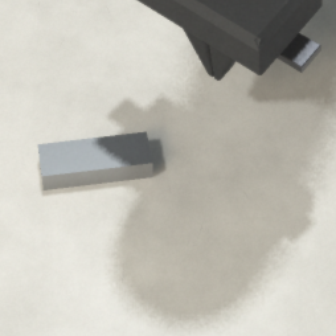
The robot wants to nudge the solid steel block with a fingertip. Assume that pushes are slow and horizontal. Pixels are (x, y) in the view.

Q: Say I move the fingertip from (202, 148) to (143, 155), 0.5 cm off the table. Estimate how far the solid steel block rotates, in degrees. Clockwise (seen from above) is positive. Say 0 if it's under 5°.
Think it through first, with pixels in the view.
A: In the view, it goes mostly left.
The center of mass is at (95, 160).
The push's line passes through the center of mass.
Pushing left, through the center of mass, slides it with almost no turn.
Answer: 0
